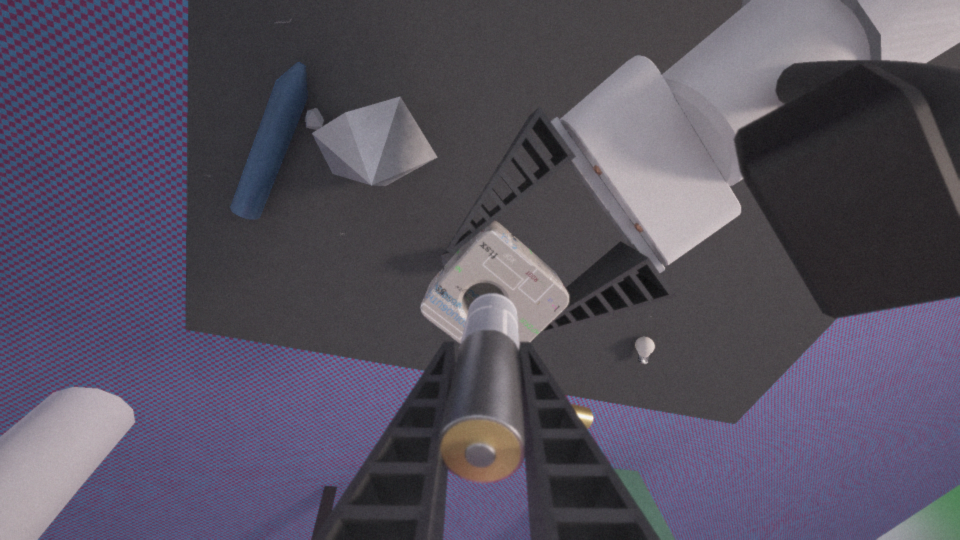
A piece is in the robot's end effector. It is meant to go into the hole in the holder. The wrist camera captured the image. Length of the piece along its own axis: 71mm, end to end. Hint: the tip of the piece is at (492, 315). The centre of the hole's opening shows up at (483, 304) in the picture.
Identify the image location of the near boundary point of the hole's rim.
(483, 283)
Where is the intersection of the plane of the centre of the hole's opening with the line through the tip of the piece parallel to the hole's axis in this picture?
(491, 297)
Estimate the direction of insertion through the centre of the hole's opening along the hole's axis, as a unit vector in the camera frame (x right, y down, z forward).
[0.02, -0.32, 0.95]
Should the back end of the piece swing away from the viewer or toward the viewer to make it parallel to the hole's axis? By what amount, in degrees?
toward, 1°
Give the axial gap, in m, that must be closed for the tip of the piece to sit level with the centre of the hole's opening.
0.019 m
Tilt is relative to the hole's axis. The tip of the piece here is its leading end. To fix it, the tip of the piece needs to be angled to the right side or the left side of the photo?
It needs to be angled to the left side.
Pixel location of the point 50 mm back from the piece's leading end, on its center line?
(485, 394)
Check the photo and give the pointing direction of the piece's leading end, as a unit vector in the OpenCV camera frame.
[0.07, -0.34, 0.94]
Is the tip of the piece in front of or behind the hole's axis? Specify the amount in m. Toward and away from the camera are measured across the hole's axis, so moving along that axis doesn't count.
in front, 0.004 m
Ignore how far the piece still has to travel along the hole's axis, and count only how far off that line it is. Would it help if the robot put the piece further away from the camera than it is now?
Yes
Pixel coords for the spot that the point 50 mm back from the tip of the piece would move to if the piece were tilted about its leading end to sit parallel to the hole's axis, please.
(495, 392)
